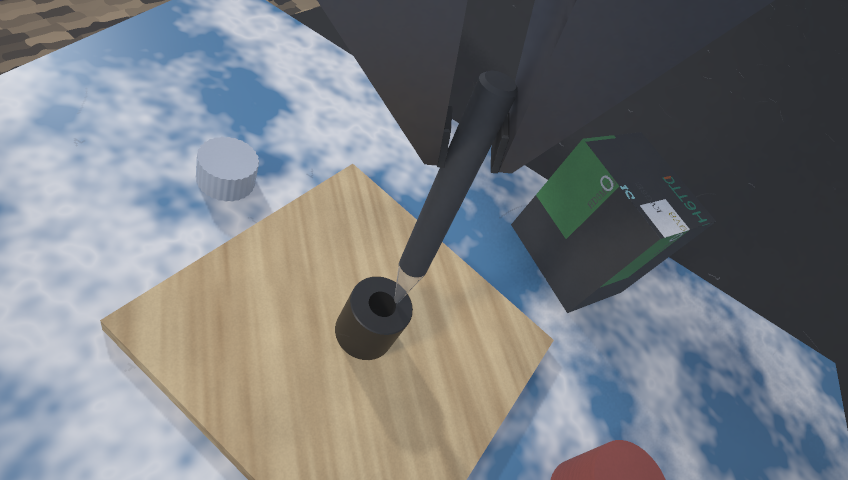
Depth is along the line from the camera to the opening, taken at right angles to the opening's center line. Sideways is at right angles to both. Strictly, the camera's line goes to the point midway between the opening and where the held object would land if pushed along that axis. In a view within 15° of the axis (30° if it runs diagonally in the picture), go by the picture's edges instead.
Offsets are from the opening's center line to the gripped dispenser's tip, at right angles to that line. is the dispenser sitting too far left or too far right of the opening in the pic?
too far right
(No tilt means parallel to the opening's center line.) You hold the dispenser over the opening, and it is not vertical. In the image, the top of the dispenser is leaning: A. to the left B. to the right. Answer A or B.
A
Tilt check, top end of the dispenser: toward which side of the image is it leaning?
Left
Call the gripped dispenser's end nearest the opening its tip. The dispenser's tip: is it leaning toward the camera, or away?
toward
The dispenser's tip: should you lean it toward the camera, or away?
away
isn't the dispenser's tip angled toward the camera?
yes
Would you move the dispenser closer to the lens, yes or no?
Yes
